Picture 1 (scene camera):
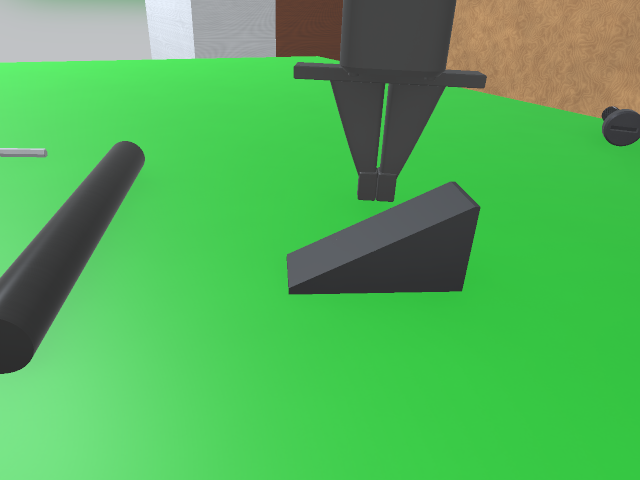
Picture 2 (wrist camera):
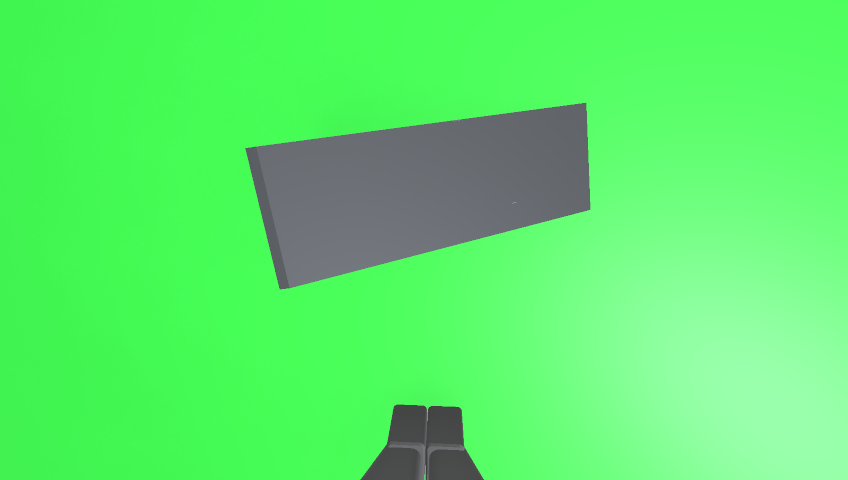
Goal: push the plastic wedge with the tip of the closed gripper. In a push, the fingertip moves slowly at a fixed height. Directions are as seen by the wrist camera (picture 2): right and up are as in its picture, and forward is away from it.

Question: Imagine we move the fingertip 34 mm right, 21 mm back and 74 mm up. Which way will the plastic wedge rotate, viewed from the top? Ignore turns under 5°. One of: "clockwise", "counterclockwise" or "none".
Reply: counterclockwise

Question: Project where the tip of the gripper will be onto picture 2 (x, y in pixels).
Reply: (567, 155)
